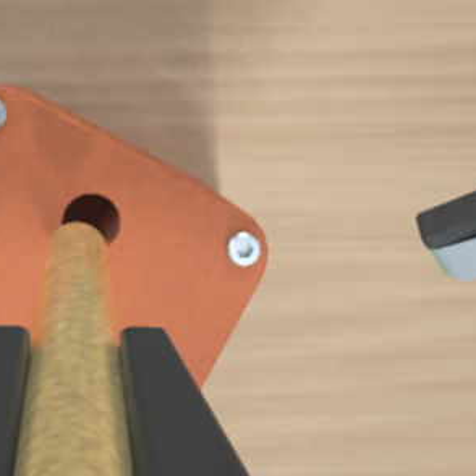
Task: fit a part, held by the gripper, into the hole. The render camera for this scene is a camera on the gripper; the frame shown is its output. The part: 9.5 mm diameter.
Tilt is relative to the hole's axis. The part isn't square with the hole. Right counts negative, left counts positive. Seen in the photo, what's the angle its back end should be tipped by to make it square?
-1.7°
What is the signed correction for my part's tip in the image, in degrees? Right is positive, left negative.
-1.7°
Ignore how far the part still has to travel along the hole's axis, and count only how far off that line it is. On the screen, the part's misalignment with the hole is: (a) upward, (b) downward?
(b) downward
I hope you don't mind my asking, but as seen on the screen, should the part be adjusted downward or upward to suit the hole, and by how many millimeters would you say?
Upward, 3.0 mm
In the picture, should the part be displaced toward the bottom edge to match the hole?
No
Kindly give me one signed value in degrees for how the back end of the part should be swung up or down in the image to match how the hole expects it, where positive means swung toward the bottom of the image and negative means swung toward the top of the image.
-6.5°
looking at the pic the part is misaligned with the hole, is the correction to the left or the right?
to the right
